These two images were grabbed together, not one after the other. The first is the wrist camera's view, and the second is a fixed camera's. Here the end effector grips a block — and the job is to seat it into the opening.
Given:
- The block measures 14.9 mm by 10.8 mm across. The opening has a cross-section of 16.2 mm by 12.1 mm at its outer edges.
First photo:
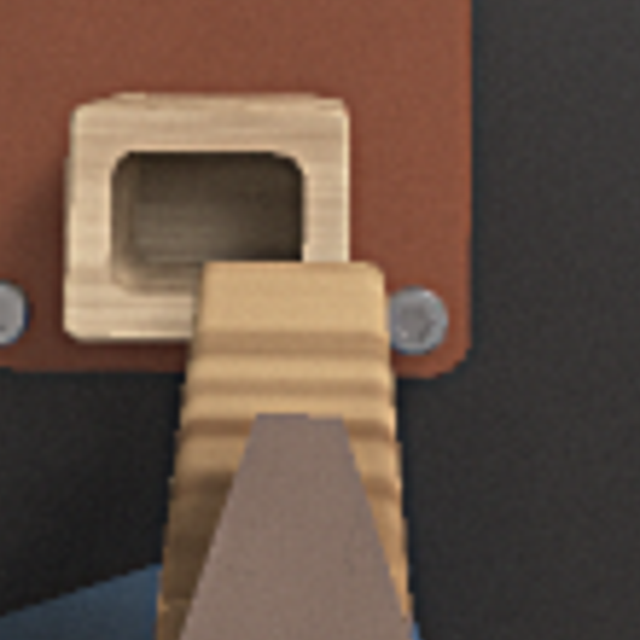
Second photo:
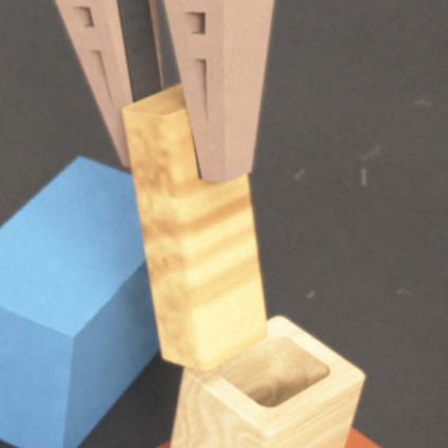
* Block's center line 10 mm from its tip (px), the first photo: x=289, y=389
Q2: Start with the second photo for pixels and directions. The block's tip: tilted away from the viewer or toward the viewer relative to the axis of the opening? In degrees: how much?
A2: Toward, 12°
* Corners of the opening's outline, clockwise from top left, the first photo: x=111, y=149, x=305, y=153, x=303, y=300, x=108, y=296
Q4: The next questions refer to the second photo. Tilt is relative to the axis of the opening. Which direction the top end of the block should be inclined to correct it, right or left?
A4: It should be inclined to the right.
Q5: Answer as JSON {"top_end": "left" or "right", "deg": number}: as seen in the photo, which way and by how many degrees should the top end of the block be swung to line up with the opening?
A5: {"top_end": "right", "deg": 17}
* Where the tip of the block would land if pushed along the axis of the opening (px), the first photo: x=291, y=313
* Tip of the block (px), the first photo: x=290, y=321
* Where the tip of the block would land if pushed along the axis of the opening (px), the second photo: x=211, y=364
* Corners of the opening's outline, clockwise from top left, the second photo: x=212, y=370, x=281, y=332, x=336, y=371, x=268, y=412
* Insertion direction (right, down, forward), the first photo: [0.03, 0.08, 1.00]
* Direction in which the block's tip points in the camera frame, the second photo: [0.19, 0.89, 0.42]
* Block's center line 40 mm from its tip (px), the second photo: x=179, y=102
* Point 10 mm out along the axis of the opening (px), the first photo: x=198, y=238
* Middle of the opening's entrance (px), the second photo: x=274, y=371
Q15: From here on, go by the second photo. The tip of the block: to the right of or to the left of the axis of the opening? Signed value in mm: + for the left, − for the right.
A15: 10
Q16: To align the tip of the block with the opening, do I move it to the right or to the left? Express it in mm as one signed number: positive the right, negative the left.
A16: 10
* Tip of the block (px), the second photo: x=215, y=346
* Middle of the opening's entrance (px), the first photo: x=206, y=224
